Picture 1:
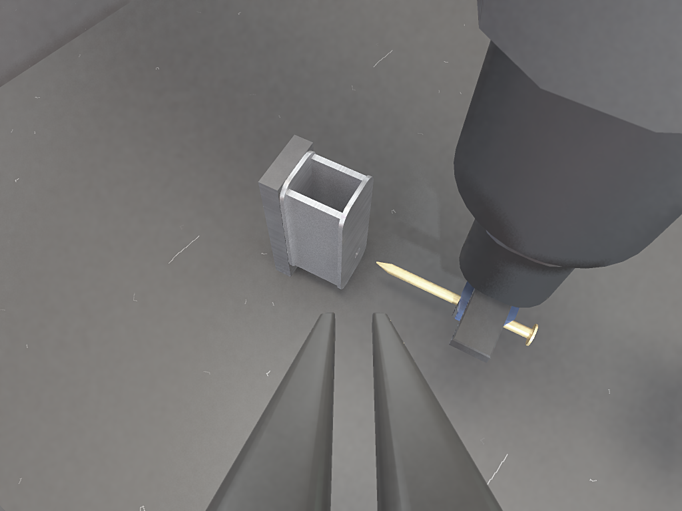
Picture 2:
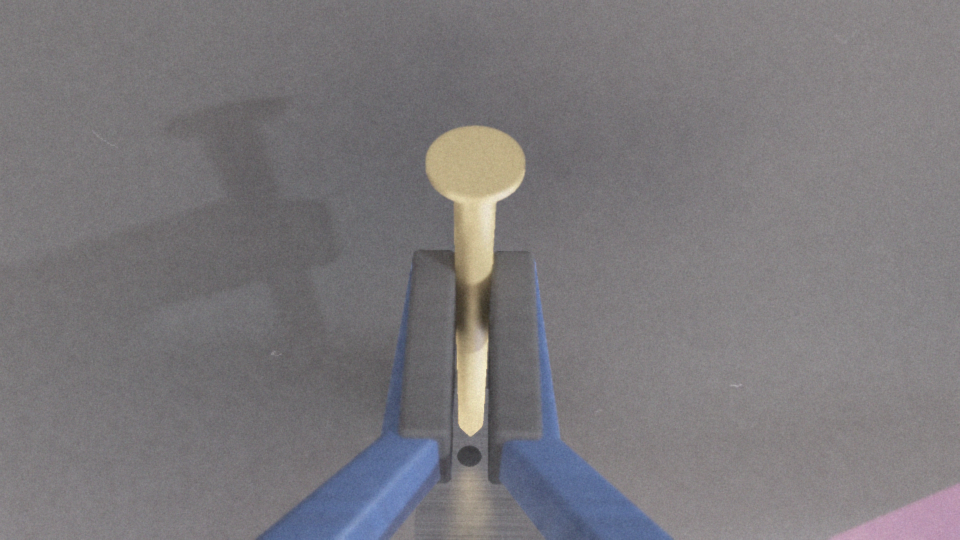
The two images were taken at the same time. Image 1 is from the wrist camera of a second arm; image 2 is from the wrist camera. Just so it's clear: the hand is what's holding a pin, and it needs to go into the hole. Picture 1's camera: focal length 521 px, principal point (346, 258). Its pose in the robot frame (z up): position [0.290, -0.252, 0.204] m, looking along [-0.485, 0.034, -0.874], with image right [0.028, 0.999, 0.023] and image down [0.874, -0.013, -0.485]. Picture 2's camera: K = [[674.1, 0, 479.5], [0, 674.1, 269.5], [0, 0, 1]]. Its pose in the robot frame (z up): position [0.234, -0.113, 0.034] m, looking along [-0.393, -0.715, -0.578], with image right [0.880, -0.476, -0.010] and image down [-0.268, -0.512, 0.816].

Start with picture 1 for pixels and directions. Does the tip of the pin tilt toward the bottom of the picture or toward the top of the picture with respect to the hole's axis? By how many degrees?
0°
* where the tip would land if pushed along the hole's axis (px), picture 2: (470, 453)
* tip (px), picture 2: (470, 434)
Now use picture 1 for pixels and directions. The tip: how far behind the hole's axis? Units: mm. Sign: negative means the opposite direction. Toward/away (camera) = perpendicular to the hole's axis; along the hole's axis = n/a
+0.1
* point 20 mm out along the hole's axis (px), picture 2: (469, 417)
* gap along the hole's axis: 10.6 mm
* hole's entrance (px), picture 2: (469, 454)
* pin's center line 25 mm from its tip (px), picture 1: (423, 284)
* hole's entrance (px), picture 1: (357, 252)
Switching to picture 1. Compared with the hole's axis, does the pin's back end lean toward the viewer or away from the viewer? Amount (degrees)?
0°
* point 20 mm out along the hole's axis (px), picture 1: (394, 269)
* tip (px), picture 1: (376, 262)
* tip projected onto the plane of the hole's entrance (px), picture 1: (357, 253)
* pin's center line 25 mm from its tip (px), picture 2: (471, 381)
